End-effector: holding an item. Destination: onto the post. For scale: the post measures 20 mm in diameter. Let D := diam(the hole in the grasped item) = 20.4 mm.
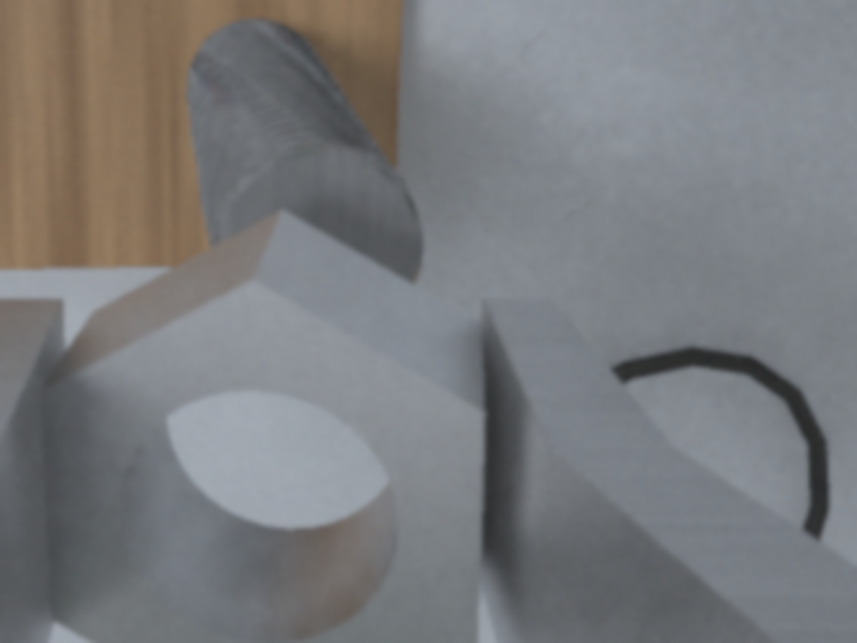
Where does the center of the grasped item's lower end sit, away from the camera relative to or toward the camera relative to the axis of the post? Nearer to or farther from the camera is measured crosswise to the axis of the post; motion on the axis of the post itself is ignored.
away
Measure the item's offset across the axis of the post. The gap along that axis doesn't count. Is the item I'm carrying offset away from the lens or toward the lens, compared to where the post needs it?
It's offset away from the lens.
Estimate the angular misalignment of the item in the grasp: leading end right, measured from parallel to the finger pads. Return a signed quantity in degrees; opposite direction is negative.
7
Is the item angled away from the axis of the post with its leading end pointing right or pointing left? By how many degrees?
12° right
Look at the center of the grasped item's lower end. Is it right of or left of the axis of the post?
left
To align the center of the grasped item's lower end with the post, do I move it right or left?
right
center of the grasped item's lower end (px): x=285, y=419
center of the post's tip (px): x=319, y=252
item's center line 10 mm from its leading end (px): x=270, y=475
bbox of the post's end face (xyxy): [219, 155, 418, 346]
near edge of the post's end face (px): x=292, y=159
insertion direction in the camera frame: [-0.09, -0.26, 0.96]
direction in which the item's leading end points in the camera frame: [0.13, -0.27, 0.95]
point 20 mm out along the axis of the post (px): x=350, y=333
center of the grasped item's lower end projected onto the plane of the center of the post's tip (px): x=273, y=366
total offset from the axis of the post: 11.6 mm
